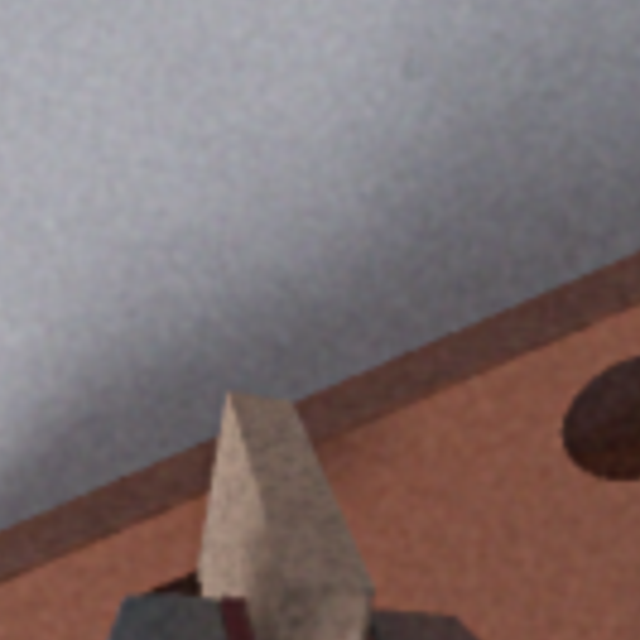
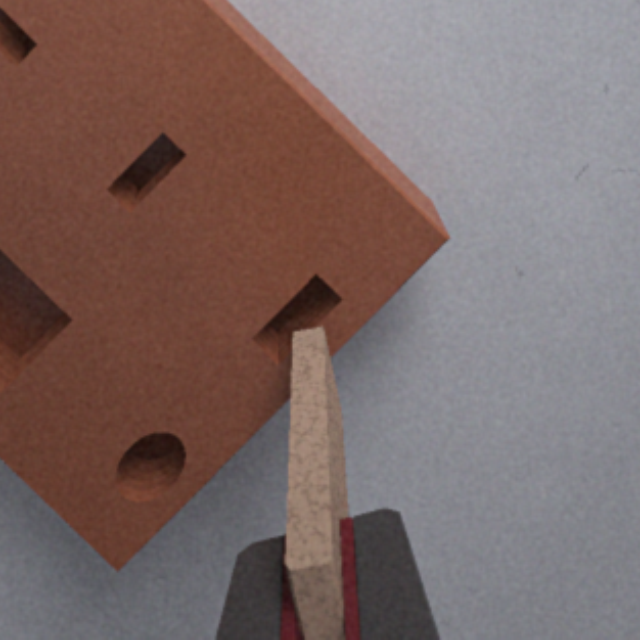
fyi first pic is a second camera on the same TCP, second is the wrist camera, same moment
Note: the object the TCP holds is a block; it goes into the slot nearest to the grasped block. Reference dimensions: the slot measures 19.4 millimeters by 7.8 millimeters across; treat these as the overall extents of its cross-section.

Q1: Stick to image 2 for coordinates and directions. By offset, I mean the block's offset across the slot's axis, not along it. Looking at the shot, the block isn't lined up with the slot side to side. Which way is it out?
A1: Right
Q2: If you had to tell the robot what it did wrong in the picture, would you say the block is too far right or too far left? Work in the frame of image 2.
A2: I'd say it's too far right.
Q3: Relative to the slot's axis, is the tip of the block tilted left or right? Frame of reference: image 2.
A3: right
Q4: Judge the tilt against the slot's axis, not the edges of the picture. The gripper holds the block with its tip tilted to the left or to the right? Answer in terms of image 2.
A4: The tip is tilted to the right.
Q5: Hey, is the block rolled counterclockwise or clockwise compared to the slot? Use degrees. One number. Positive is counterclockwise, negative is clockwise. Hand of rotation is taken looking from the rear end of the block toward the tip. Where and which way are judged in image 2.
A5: +56.8
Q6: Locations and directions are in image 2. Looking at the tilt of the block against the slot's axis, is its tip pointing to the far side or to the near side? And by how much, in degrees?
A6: far side, 0.9 degrees
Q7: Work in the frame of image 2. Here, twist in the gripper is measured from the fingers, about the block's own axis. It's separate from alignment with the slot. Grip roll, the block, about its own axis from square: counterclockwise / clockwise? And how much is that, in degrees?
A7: clockwise, 4.7 degrees
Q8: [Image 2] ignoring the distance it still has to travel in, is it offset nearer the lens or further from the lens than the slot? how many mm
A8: further from the lens, 10.7 mm
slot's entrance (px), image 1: (244, 590)
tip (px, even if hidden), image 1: (244, 481)
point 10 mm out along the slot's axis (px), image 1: (250, 626)
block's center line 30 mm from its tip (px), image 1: (275, 591)
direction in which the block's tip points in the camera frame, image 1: [-0.03, -0.08, 1.00]
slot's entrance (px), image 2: (297, 319)
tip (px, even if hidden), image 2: (317, 370)
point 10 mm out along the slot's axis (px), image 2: (298, 350)
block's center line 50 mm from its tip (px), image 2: (322, 612)
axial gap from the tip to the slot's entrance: 0.4 mm
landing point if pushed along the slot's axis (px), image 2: (317, 368)
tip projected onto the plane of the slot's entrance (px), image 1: (243, 480)
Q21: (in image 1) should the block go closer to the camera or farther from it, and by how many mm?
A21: farther from the camera, 11.1 mm
